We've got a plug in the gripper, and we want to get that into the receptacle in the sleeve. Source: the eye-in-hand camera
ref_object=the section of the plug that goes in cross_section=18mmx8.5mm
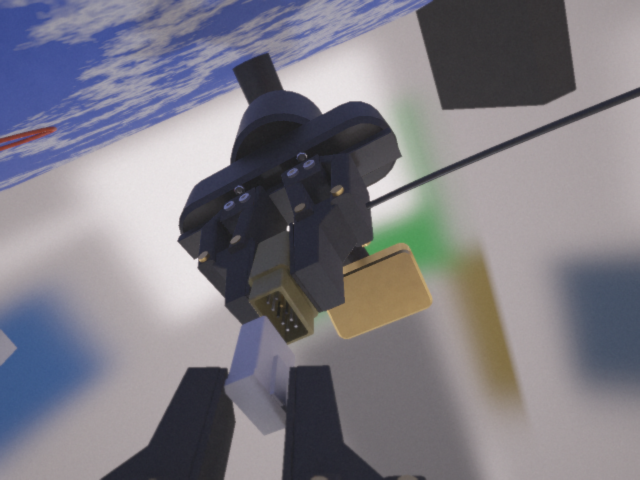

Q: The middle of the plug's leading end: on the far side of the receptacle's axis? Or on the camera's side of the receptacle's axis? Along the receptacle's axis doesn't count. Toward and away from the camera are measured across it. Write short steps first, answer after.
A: Leading end at (268, 341), receptacle at (281, 318)
Gap along the axis ≈ 6.5 mm
Pushed straight in, it lands at (270, 326)
Its miss has a component of 9.9 px away from the camera
Scale that way ≈ 2.57 px/mm
Offset = 9.9 / 2.57 = 3.9 mm
=> Far side
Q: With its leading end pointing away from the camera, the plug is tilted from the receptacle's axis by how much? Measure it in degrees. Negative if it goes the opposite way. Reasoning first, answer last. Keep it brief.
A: Leading end at (268, 341)
20 mm back along its center line: (260, 398)
If it were straight, that would be at (260, 398)
The difference has a component of 0.0 px towards the camera
At about 2.83 px/mm, that's 0.0 / 2.83 = 0.0 mm
Its tail end leans asin(0.0 / 20) = 0° that way
=> 0
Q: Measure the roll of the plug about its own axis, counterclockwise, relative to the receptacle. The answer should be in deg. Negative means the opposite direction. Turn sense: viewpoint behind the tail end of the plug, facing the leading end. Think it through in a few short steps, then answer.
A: Across its leading end, its midline runs from (256, 346) to (281, 336)
Matched to the receptacle, that would run from (256, 346) to (281, 336)
So it's rolled about 0°
=> 0
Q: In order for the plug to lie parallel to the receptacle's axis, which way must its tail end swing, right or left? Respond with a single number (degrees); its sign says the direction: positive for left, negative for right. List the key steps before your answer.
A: Leading end at (268, 341)
20 mm back along its center line: (260, 398)
If it were straight, that would be at (260, 398)
The difference has a component of 0.0 px right
At about 4.09 px/mm, that's 0.0 / 4.09 = 0.0 mm
Its tail end leans asin(0.0 / 20) = 0° that way
=> 0
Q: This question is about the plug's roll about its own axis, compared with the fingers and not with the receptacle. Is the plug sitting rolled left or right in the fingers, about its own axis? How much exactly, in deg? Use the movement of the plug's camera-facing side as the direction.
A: 27° left
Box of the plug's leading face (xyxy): [239, 314, 296, 366]
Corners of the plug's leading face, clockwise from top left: (239, 325), (265, 314), (296, 356), (271, 366)
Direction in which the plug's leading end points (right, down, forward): [-0.02, -0.46, 0.89]
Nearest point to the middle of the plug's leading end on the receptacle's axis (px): (280, 332)
